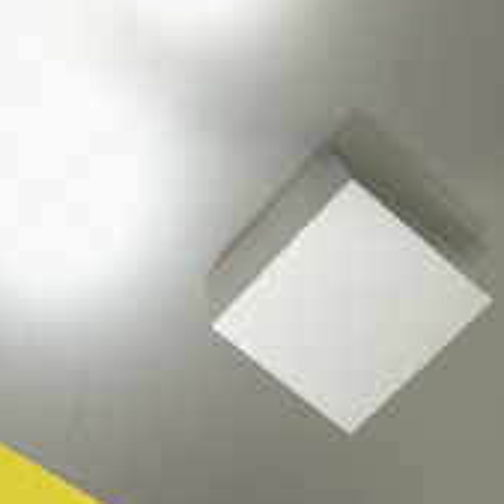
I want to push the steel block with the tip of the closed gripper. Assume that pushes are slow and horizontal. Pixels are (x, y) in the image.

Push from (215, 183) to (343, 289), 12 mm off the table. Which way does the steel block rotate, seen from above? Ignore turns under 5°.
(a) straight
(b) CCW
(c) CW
a
